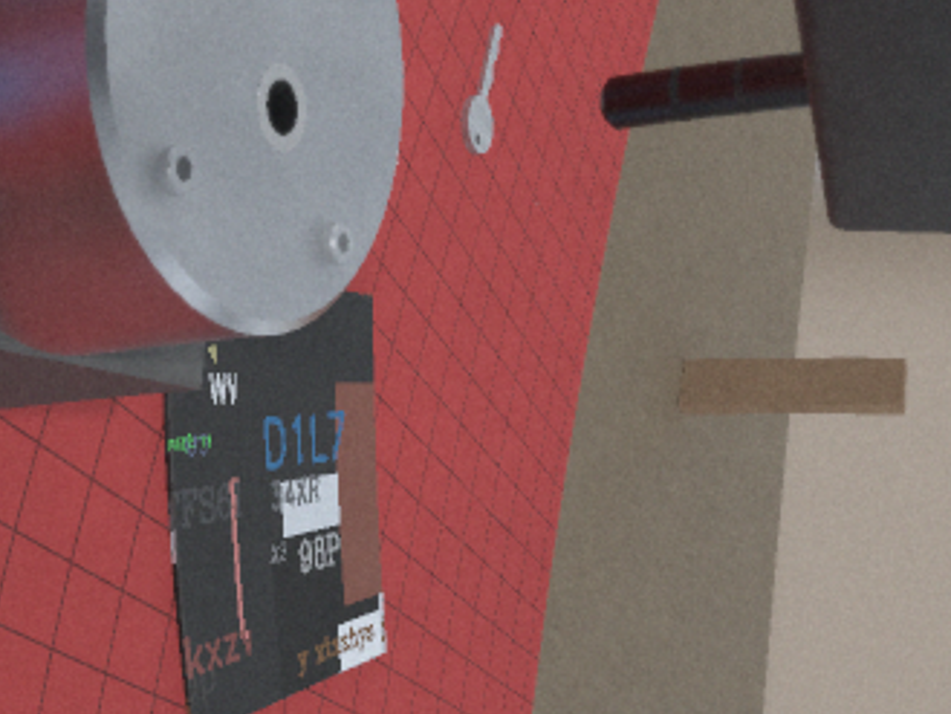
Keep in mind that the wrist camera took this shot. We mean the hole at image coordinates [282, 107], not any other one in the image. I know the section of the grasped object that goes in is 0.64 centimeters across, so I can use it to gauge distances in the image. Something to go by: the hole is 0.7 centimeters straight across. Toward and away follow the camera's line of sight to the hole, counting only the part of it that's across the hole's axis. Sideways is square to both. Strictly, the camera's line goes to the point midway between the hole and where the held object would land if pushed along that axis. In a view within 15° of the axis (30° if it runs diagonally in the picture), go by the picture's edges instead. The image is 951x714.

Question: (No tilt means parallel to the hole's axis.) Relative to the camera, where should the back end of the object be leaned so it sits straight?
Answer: Away from the camera
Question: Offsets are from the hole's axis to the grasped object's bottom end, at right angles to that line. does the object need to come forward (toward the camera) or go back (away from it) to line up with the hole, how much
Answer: forward, 8.6 mm
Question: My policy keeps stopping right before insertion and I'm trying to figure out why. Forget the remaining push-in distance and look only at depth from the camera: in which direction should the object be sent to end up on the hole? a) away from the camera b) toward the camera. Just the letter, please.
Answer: b
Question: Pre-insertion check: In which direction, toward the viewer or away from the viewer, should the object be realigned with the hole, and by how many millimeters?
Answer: Toward the viewer, 8.6 mm
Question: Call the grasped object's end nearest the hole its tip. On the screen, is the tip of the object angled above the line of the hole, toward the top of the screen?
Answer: No
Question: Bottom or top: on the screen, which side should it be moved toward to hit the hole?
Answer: top
